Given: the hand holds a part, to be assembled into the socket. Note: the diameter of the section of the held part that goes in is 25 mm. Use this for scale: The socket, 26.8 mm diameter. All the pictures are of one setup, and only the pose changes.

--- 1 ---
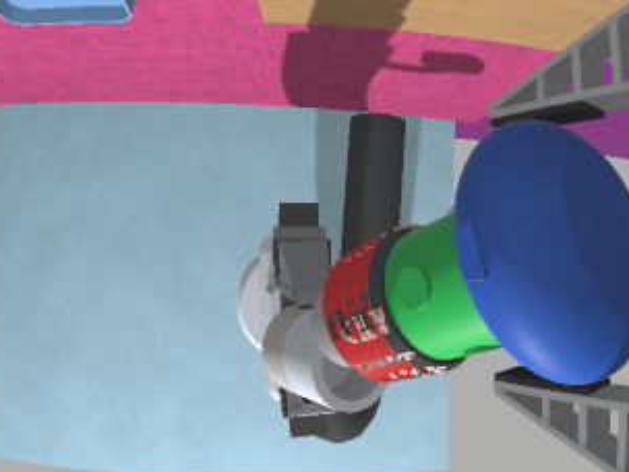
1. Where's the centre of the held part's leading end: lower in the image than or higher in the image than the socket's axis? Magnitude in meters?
Higher, 0.0105 m

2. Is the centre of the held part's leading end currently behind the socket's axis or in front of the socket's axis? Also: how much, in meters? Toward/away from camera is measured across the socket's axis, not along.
In front, 0.0156 m

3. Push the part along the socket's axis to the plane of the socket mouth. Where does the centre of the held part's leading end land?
x=323, y=322

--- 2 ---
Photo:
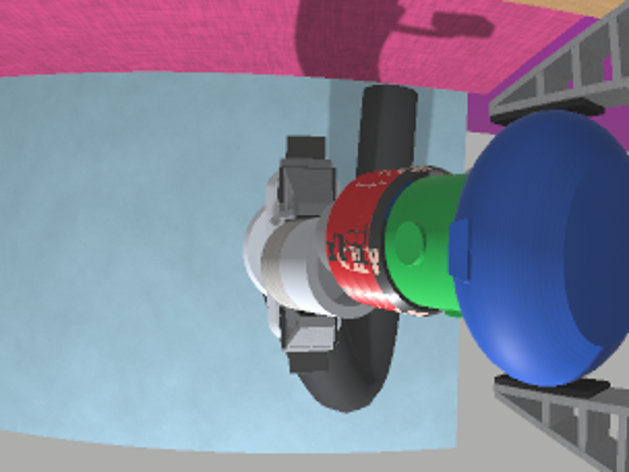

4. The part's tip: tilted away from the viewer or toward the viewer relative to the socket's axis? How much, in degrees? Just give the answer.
0 degrees

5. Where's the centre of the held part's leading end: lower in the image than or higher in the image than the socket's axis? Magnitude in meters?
Higher, 0.0095 m

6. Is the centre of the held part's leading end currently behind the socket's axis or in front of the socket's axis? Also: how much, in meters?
In front, 0.0080 m

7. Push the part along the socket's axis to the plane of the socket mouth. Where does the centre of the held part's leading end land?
x=331, y=237

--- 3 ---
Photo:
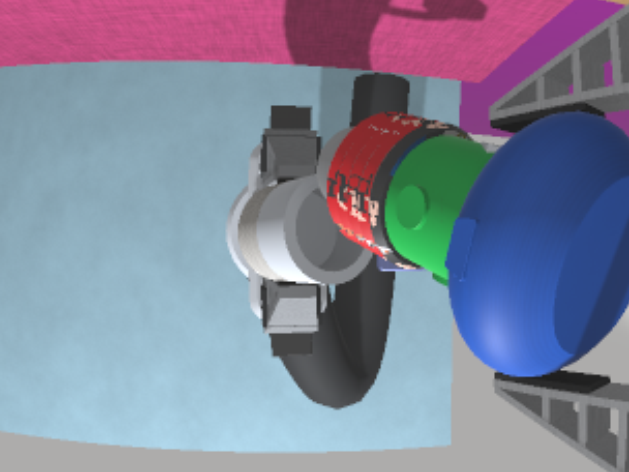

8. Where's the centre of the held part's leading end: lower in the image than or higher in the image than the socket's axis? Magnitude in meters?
Higher, 0.0178 m

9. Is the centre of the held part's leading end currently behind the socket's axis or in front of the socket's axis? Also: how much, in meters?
Behind, 0.0059 m

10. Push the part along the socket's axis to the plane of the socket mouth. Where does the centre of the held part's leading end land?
x=340, y=168

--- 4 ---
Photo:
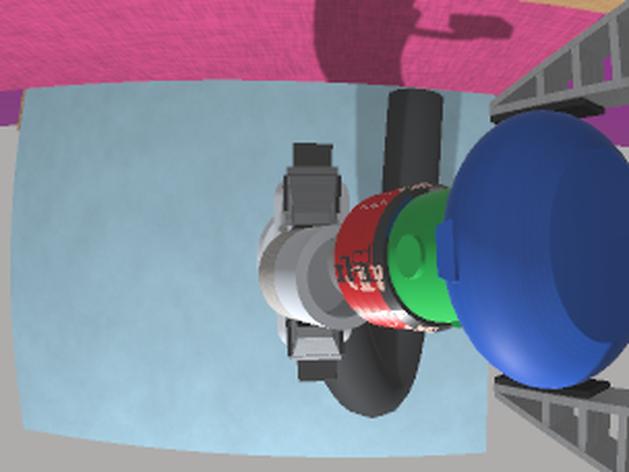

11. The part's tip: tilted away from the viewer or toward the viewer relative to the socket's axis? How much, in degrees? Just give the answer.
0 degrees

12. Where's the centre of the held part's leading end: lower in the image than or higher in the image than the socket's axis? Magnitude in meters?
Higher, 0.0051 m

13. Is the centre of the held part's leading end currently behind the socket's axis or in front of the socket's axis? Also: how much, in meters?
Behind, 0.0009 m

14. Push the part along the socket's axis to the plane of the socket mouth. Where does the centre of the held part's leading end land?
x=346, y=261

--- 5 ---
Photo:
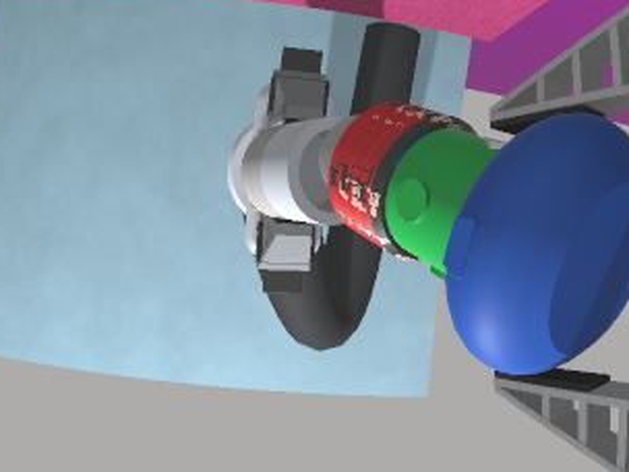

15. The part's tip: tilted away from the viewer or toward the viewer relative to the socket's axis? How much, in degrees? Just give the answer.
Away, 2 degrees

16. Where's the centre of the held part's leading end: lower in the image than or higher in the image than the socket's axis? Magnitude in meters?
Higher, 0.0051 m

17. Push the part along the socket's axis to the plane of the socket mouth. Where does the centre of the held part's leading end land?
x=336, y=154

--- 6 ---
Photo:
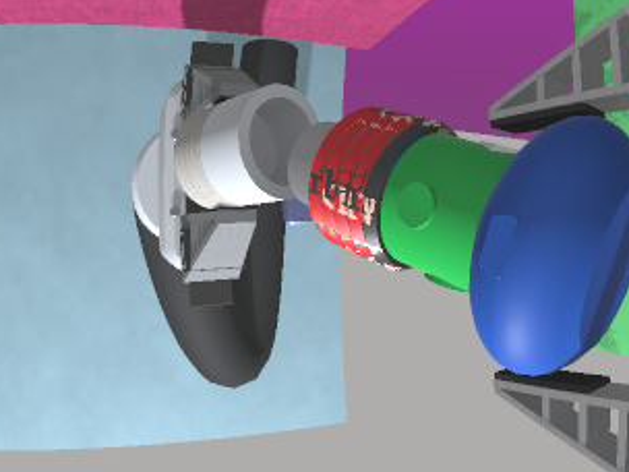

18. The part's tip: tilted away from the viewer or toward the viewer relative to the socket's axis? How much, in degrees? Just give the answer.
Away, 9 degrees

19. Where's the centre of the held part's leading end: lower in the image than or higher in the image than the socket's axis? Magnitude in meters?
Lower, 0.0085 m

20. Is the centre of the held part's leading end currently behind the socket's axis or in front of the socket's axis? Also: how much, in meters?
Behind, 0.0033 m

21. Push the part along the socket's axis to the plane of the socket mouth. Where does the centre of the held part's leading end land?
x=296, y=167
